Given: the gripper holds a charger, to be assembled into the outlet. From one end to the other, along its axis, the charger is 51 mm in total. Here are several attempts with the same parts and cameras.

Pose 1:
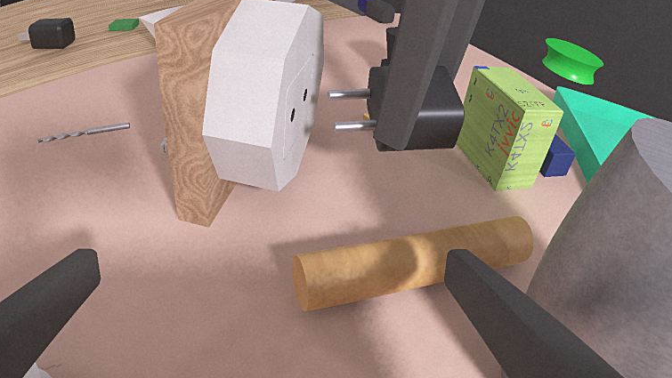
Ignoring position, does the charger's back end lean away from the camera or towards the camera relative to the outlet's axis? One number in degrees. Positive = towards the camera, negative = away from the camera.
-14
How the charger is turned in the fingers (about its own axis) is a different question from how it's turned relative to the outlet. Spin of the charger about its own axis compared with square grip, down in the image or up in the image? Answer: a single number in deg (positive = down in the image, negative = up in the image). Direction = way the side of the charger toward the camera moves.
20
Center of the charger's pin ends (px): (331, 110)
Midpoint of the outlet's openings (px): (299, 104)
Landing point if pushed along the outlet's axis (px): (299, 104)

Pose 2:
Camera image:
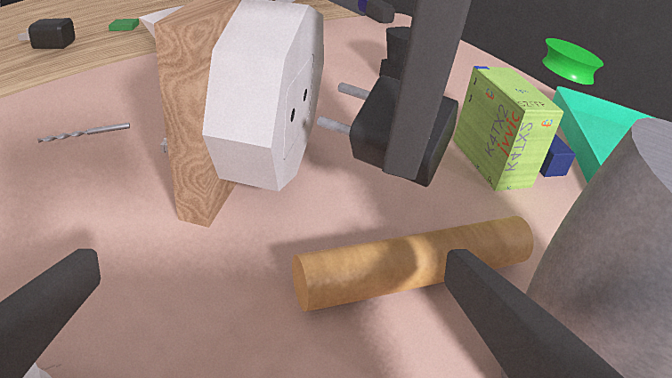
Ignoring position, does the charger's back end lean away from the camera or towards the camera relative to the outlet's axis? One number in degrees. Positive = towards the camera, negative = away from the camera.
14
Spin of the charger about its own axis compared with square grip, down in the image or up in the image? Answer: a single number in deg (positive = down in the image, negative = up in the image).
29
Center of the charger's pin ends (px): (329, 103)
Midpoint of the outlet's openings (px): (299, 104)
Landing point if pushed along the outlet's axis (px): (303, 98)

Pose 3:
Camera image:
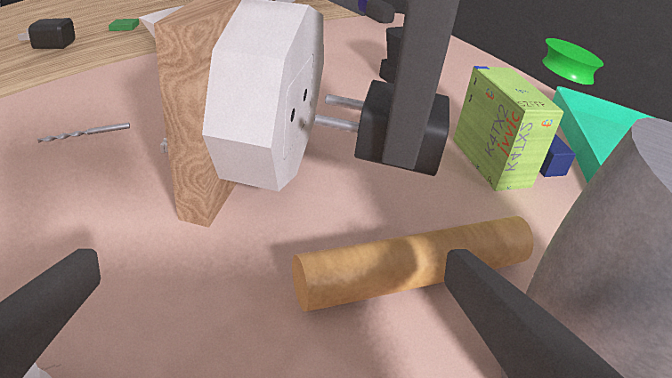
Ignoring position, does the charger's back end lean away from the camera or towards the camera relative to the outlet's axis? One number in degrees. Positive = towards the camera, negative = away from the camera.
0
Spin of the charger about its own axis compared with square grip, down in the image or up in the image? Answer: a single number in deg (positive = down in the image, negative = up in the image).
0
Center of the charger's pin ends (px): (320, 108)
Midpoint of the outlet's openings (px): (299, 104)
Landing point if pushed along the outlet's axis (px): (299, 104)

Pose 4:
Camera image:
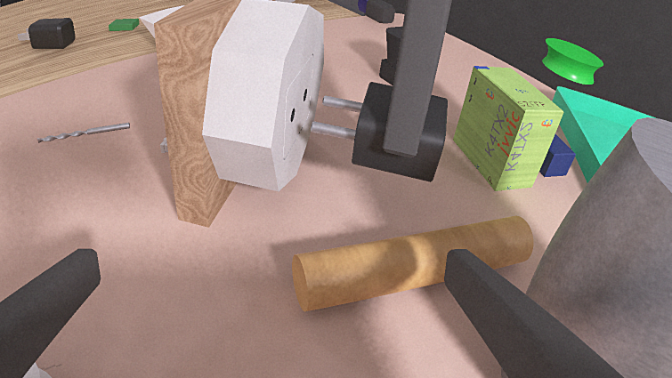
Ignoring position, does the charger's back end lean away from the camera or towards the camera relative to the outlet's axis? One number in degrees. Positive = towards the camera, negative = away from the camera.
0
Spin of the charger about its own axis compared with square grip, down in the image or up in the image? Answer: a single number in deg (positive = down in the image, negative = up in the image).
30
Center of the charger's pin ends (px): (317, 112)
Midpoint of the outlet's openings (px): (299, 104)
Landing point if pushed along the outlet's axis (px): (298, 109)

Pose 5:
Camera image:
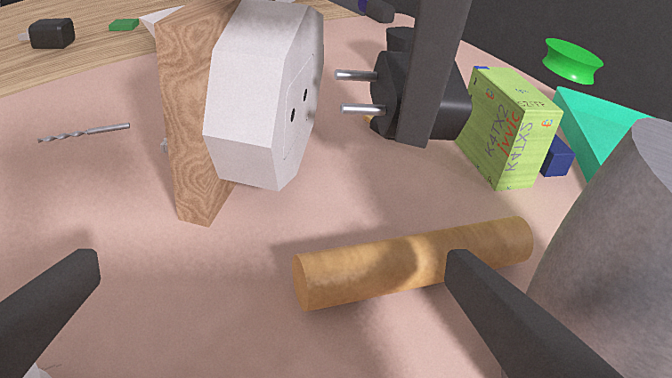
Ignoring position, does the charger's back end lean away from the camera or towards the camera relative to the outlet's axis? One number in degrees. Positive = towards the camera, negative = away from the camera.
-20
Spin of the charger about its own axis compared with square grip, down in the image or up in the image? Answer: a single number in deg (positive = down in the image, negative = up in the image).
5
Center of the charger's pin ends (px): (337, 90)
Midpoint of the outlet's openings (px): (299, 104)
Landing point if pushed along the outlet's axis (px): (300, 84)

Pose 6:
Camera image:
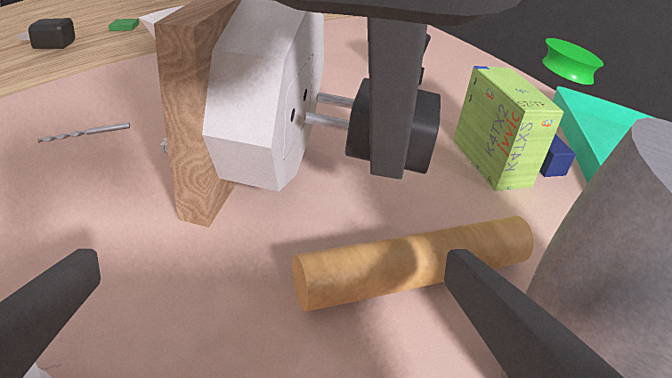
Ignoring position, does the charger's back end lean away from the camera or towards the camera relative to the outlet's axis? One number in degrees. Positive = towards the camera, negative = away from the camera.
0
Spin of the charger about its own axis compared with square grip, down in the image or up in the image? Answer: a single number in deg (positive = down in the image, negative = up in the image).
-17
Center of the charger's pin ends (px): (311, 106)
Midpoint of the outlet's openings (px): (299, 104)
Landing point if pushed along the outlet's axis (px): (299, 104)
